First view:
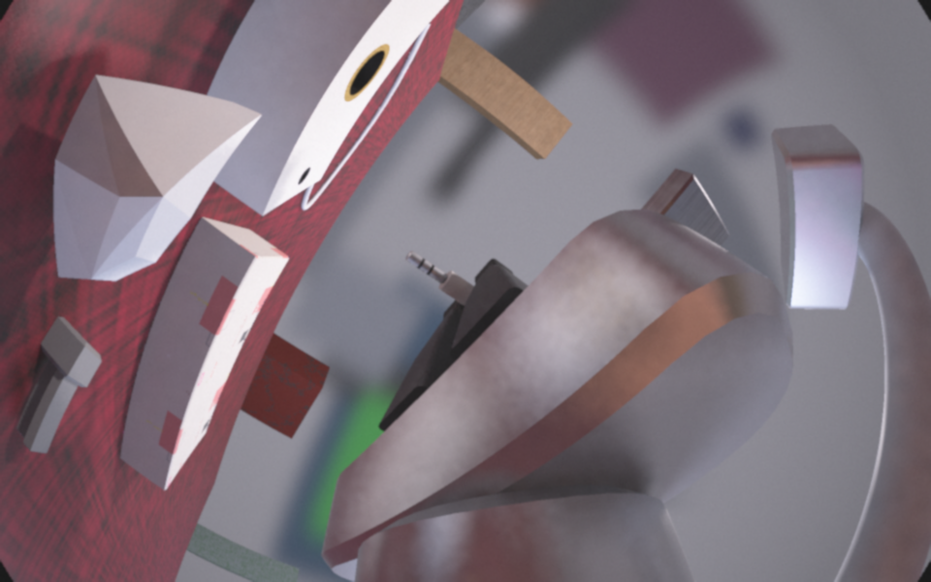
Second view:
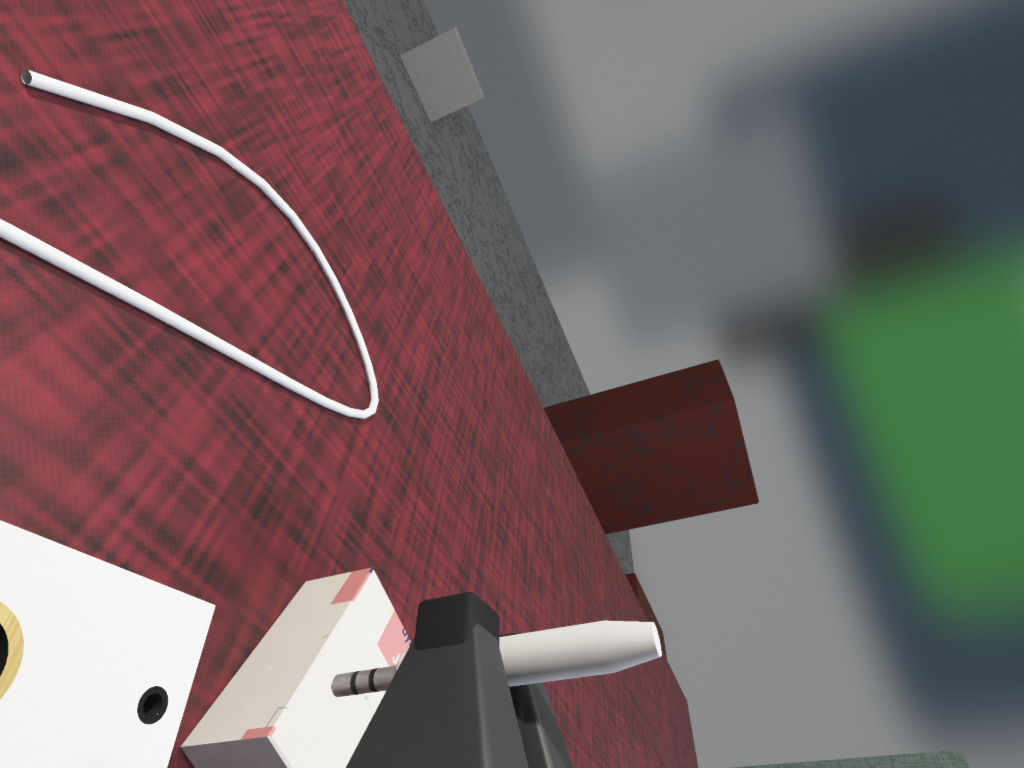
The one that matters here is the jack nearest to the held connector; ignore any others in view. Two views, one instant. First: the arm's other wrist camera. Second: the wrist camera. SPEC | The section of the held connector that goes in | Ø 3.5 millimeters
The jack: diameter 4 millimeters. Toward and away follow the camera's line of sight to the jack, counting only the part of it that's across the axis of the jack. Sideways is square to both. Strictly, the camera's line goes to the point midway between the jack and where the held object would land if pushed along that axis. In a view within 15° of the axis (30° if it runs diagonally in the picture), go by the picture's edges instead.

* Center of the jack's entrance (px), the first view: [304, 175]
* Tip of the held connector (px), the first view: [407, 254]
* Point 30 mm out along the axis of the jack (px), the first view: [385, 230]
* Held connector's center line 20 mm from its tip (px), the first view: [460, 290]
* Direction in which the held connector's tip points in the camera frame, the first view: [-0.79, -0.53, -0.32]
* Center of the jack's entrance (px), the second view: [153, 705]
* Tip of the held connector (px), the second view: [335, 685]
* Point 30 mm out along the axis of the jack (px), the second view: [282, 685]
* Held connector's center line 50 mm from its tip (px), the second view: [625, 643]
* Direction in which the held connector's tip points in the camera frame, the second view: [-0.92, 0.27, 0.28]
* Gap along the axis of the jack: 39.7 mm
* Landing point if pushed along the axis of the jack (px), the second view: [160, 711]
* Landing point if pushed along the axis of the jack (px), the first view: [300, 182]
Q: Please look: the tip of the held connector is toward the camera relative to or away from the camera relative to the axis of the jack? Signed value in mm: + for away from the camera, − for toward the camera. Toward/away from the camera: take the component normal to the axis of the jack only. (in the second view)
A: 1.7
